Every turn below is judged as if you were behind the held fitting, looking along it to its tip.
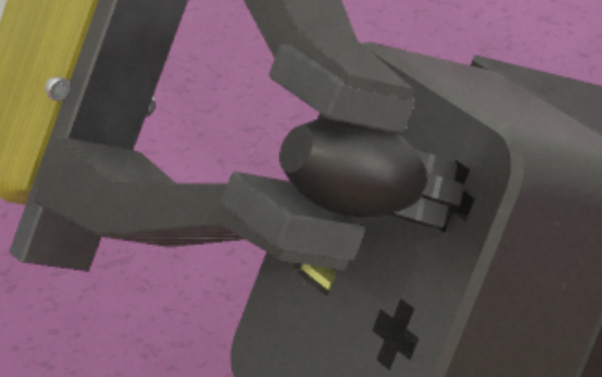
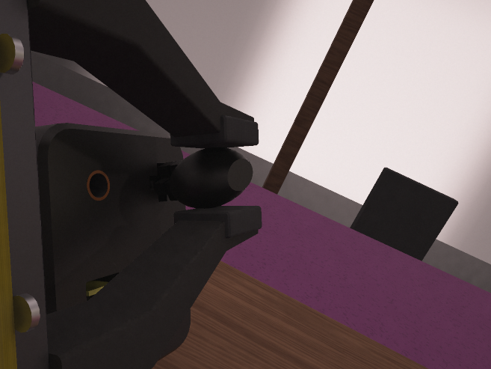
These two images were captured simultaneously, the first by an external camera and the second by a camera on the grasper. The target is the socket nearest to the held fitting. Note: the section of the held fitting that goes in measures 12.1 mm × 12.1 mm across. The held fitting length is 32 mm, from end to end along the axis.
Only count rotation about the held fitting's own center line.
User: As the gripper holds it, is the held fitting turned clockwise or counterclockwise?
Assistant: counterclockwise

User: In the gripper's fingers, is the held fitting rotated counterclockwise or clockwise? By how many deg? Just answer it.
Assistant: counterclockwise, 22 degrees
